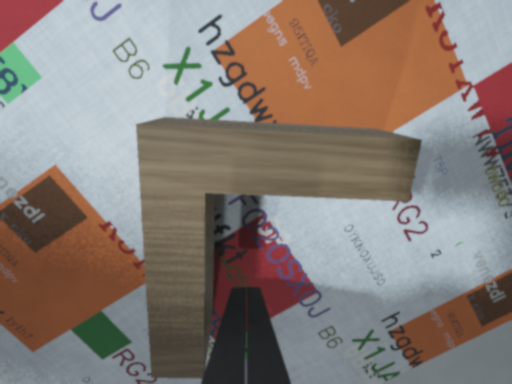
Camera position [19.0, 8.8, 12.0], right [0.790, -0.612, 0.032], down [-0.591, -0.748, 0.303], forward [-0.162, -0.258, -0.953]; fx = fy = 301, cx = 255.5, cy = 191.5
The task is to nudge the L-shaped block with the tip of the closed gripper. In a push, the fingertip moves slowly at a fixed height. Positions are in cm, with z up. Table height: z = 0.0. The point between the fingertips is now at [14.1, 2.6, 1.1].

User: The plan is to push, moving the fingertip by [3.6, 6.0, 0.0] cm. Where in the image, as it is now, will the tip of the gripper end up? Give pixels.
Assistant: [220, 125]

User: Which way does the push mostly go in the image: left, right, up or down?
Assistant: up

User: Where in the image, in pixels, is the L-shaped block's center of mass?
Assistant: [229, 212]

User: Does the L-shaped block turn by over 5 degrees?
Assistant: No.
